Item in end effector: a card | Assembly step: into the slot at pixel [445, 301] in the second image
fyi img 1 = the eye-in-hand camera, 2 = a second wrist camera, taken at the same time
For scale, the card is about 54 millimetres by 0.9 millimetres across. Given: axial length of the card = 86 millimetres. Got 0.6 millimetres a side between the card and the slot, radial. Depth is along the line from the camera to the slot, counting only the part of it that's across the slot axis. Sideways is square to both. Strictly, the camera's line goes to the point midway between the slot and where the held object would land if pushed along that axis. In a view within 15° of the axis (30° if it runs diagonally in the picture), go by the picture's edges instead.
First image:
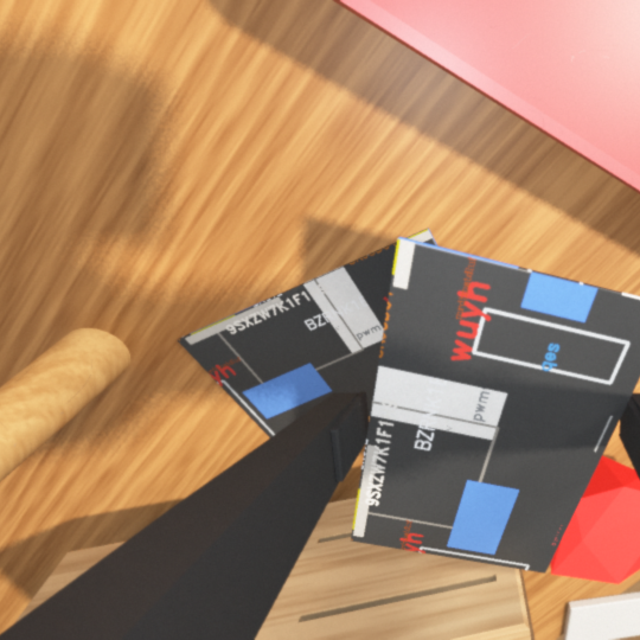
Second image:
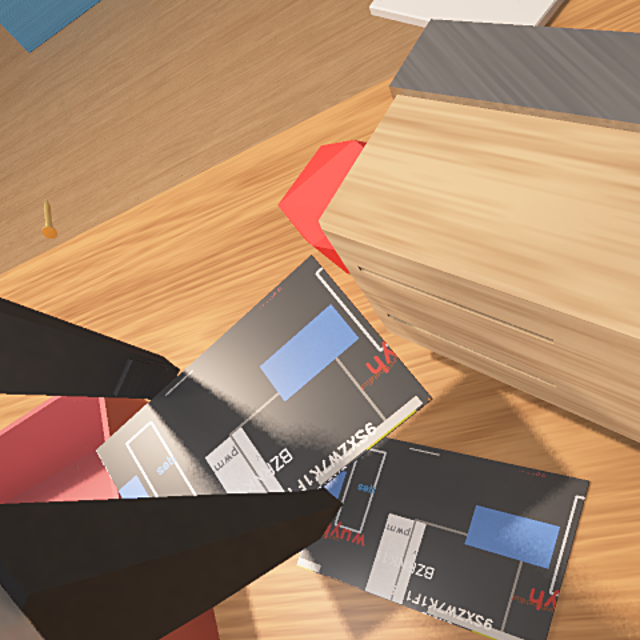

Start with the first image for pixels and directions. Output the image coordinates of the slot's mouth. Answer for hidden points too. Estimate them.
(399, 597)
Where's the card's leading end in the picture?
(450, 556)
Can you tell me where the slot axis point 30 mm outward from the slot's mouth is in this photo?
(373, 529)
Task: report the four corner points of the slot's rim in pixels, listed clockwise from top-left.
(301, 614), (494, 574), (495, 581), (299, 622)
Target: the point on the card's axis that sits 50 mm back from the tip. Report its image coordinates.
(494, 417)
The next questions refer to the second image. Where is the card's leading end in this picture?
(368, 322)
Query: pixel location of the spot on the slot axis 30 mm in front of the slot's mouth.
(378, 406)
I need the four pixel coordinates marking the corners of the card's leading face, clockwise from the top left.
(314, 257), (429, 393), (429, 394), (315, 259)
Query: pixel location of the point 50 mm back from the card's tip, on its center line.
(227, 443)
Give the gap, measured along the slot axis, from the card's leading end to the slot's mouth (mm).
11.8 mm
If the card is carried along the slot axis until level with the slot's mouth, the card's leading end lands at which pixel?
(393, 283)
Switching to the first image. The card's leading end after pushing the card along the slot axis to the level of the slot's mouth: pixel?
(457, 581)
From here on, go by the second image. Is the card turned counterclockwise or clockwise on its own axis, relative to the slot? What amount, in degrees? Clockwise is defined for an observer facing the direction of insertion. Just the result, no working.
Clockwise, 9°
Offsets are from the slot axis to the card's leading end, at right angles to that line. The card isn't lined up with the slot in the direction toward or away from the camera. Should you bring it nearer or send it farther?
Nearer
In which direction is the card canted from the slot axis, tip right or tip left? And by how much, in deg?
Right, 18°
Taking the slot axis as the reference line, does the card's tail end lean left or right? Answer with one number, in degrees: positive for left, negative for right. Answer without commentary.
18
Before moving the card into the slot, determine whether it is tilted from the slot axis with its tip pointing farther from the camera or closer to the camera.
Closer
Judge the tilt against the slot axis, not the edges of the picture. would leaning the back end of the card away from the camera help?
no
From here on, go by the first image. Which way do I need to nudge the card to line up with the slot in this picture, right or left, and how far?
Left, 16.0 mm
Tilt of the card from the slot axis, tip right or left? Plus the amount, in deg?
Left, 19°
